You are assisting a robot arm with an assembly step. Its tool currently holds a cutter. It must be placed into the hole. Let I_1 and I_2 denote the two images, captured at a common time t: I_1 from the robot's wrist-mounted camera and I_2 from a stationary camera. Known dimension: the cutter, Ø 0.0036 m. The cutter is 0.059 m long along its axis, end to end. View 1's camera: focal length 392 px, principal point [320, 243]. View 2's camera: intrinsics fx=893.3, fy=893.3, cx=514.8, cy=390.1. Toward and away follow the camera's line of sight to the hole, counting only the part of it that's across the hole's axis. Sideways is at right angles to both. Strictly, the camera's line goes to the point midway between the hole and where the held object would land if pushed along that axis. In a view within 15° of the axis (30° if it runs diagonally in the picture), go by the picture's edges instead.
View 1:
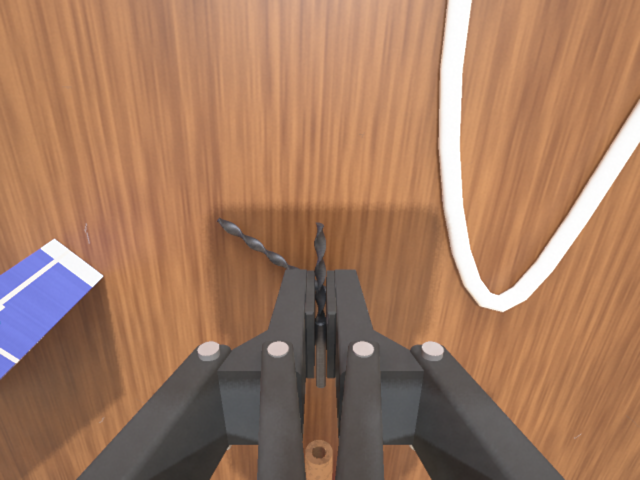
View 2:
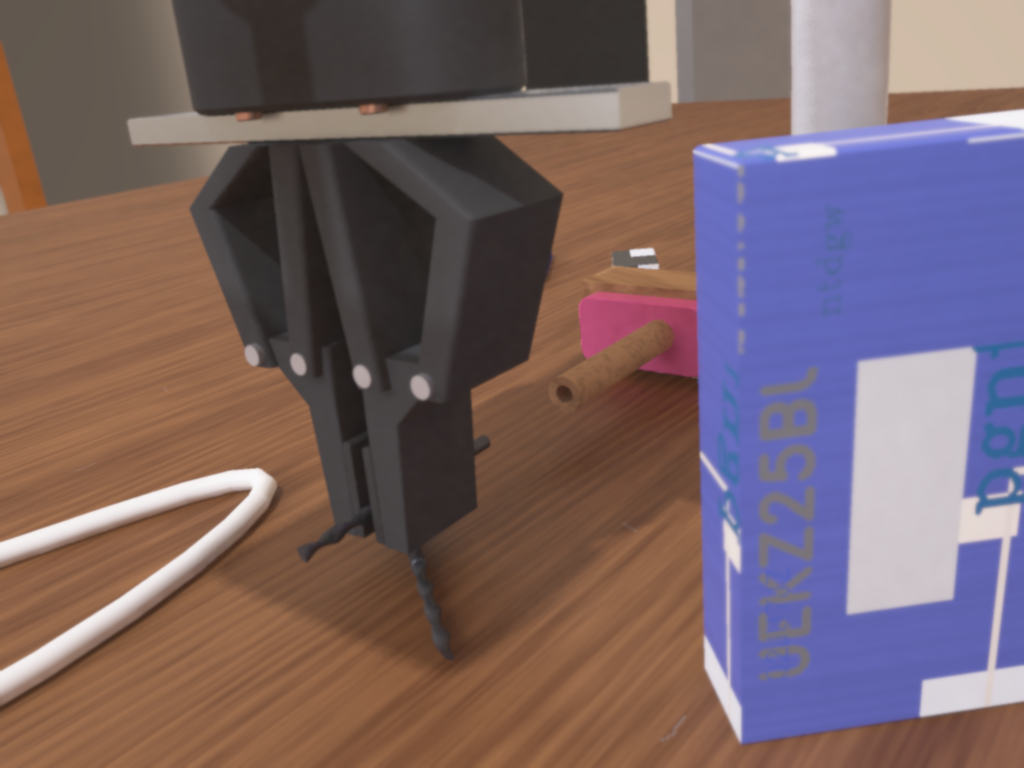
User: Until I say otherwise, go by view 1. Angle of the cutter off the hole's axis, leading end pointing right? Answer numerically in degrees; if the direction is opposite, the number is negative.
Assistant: 0

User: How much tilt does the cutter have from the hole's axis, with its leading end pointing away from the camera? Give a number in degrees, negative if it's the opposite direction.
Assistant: 0

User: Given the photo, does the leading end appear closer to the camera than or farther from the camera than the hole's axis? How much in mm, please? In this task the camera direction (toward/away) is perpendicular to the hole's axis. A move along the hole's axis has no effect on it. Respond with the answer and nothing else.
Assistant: 0 mm
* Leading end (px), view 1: [321, 385]
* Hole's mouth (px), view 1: [318, 451]
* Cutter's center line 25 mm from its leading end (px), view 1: [320, 325]
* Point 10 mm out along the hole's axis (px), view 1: [318, 433]
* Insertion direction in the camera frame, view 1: [0.00, 0.91, 0.42]
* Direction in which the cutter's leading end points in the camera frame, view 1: [0.01, 0.90, 0.43]
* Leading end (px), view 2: [485, 441]
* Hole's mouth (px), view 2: [564, 394]
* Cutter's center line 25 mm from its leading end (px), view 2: [418, 483]
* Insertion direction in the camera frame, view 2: [0.59, -0.34, 0.73]
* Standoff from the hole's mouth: 34 mm
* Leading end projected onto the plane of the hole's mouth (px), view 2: [561, 393]
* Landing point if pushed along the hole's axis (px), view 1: [321, 452]

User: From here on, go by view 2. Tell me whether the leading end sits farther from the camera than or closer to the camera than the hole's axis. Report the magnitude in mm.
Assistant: 1 mm farther

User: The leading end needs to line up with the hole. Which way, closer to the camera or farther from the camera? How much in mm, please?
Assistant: 1 mm closer
